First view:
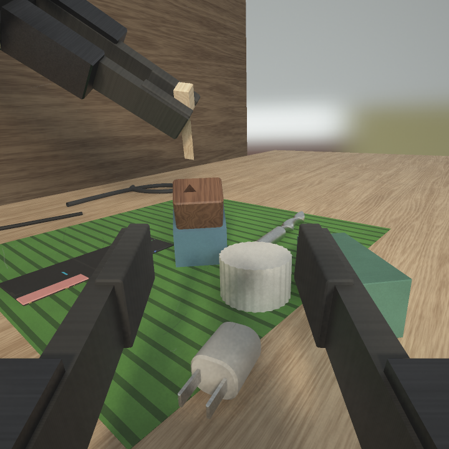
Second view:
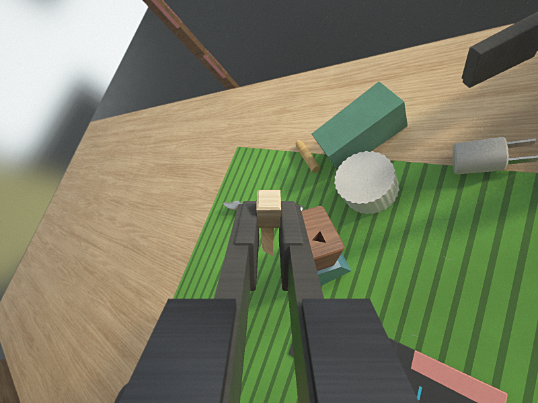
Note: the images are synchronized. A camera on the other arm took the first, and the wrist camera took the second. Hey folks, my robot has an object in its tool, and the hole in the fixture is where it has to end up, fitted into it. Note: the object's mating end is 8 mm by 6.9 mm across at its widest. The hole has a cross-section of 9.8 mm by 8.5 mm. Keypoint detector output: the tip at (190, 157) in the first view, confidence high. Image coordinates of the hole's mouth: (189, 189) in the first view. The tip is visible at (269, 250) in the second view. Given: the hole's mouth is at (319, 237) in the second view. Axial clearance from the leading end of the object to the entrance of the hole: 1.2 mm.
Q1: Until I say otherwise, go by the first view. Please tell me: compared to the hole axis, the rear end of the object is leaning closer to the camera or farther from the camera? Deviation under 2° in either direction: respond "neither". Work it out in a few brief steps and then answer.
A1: Tip at (190, 157)
50 mm back along its center line: (184, 100)
If it were straight, that would be at (186, 101)
The difference has a component of 0.6 px farther from the camera
At about 0.79 px/mm, that's 0.6 / 0.79 = 0.8 mm
Its rear end leans asin(0.8 / 50) = 1° that way, so its tip points closer to the camera
Final answer: neither
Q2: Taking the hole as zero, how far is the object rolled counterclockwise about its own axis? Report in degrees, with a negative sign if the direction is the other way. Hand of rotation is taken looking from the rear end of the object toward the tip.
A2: -18
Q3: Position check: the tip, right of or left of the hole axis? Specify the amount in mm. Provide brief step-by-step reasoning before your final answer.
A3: Tip at (190, 157), hole at (189, 189)
Gap along the axis ≈ 1.2 mm
Pushed straight in, it lands at (190, 158)
Its miss has a component of 2.9 px right
Scale that way ≈ 1.28 px/mm
Offset = 2.9 / 1.28 = 2.3 mm
Final answer: right, 2.3 mm
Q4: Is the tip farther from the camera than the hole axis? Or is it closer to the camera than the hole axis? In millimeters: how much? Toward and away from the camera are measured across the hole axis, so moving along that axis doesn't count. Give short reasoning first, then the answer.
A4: The first view: tip at (190, 157), hole at (189, 189)
The second view: tip at (269, 250), hole at (319, 237)
Let g be the gap along the axis, d the offset away from the first view's camera, and s the offset to the right in the first view
s ≈ 2.2 mm
In the first view it looks 25.9 mm out along the axis: 0.7 g + 0.71 d = 25.9
In the second view it looks -19.8 mm out along the axis: 0.48 g - 0.62 d + 0.63 s = -19.8
Solving: g = 1.3 mm, d = 35.2 mm
Final answer: farther, 35.2 mm
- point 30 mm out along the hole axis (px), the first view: (187, 158)
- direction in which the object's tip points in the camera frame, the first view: [0.00, 0.63, 0.77]
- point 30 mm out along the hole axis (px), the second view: (328, 214)
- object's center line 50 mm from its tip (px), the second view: (268, 211)
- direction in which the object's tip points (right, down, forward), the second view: [0.01, 0.55, 0.83]
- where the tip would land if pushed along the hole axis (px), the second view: (269, 251)
